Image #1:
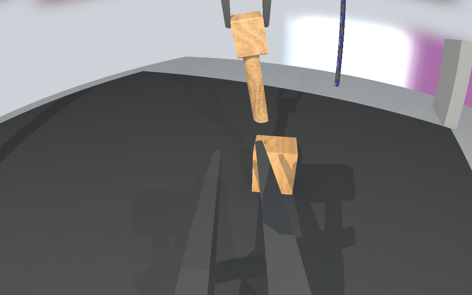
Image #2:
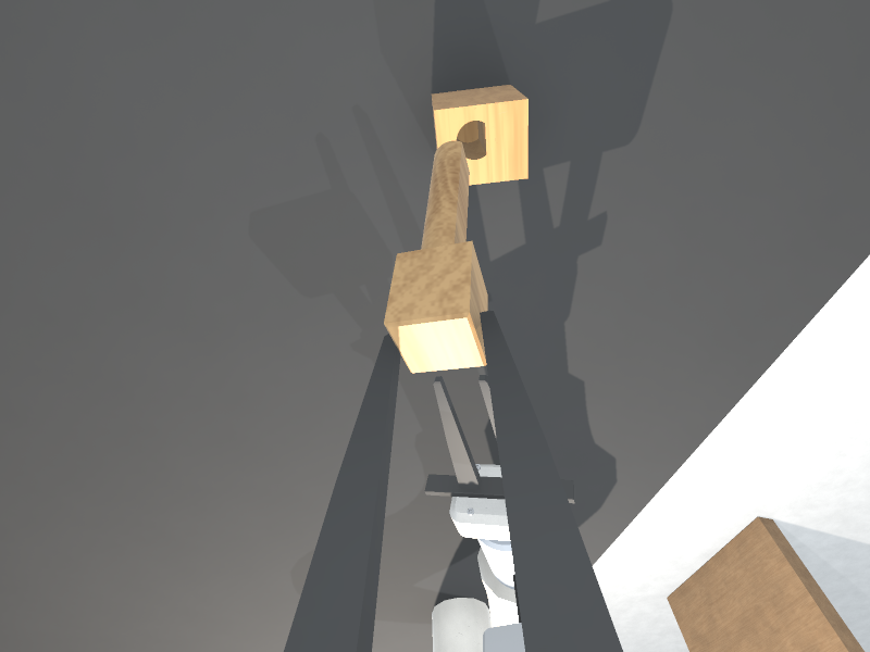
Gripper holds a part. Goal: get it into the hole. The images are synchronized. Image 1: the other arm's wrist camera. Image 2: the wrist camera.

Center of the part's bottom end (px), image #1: (262, 118)
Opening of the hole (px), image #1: (272, 142)
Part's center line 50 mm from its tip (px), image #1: (255, 75)
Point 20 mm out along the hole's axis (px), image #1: (273, 125)
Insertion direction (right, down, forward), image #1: [0.01, 0.88, 0.48]
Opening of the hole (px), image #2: (475, 140)
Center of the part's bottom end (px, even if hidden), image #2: (454, 159)
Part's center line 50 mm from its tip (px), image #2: (448, 228)
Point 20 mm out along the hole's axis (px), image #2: (479, 150)
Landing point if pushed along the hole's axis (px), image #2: (451, 144)
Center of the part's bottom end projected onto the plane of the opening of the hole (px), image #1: (261, 141)
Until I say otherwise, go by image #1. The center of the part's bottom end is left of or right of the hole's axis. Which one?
Left
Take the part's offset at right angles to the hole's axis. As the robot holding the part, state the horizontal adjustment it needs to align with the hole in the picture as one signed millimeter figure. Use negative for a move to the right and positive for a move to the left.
-12.2 mm
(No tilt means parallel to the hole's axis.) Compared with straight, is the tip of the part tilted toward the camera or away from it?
The tip is tilted 15° away from the camera.
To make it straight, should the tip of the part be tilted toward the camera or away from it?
The tip should be tilted 15° toward the camera.
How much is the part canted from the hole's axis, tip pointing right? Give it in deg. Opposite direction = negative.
+8
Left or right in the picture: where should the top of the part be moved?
Right
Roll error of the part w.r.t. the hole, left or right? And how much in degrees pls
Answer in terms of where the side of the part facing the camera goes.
Right, 10°
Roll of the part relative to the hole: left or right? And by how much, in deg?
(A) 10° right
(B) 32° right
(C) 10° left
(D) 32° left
A
